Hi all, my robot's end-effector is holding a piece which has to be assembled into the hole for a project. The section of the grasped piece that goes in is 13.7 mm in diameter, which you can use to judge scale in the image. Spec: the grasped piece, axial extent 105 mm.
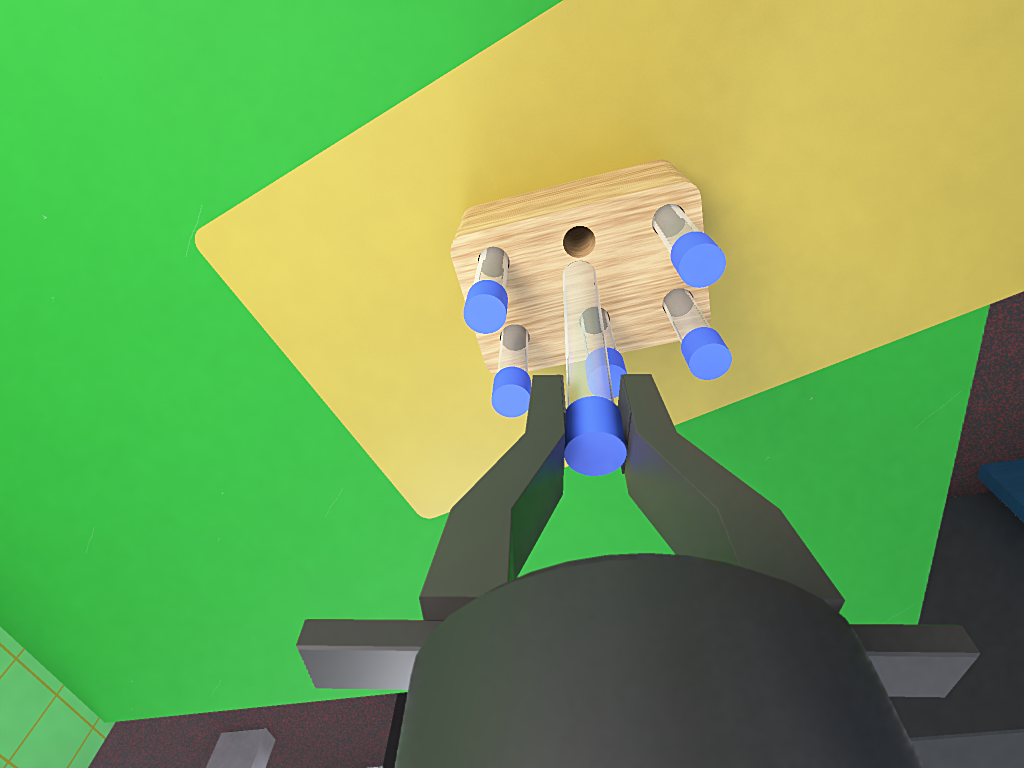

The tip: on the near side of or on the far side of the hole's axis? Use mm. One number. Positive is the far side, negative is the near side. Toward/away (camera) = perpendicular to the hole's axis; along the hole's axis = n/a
3
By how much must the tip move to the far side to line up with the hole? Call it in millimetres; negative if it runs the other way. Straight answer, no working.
-3
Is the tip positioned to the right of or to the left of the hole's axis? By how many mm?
Left, 3 mm
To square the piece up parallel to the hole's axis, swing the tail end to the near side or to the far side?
Near side
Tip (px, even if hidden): (579, 274)
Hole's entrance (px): (579, 242)
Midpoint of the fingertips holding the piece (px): (589, 405)
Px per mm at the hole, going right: 2.2
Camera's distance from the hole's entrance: 26.9 cm
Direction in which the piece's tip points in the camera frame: [0.05, -0.61, 0.79]
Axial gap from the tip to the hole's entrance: 31 mm
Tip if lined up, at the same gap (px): (584, 265)
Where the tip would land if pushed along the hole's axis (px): (574, 250)
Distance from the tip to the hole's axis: 4 mm
